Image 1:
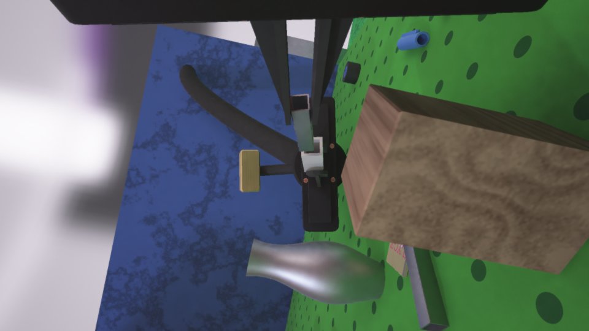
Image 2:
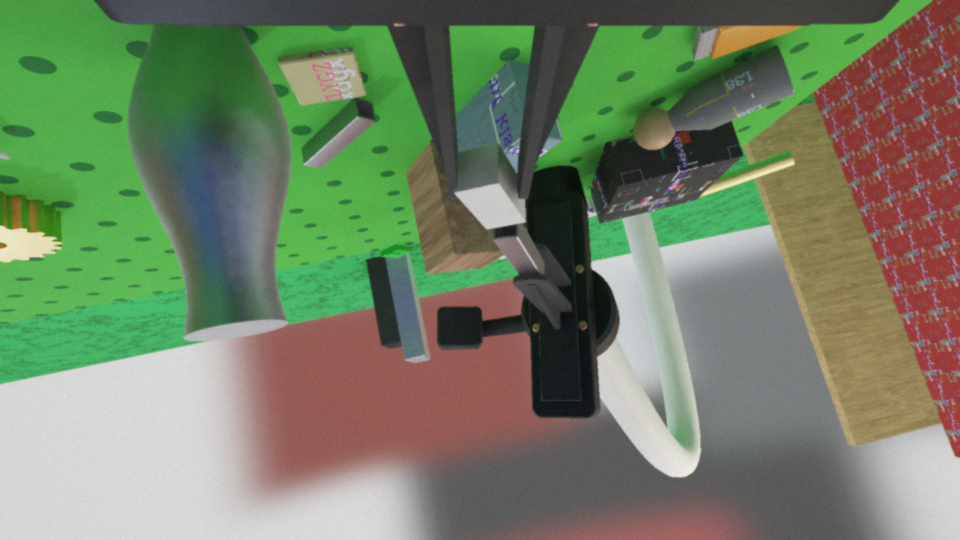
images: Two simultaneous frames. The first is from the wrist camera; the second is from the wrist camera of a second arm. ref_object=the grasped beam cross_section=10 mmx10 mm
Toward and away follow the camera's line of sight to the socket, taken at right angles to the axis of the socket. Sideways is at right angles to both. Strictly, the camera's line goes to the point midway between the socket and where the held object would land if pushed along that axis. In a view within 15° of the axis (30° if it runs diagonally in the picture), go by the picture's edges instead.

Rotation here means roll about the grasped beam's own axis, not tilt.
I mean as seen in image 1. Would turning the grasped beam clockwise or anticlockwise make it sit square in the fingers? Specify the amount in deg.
0°
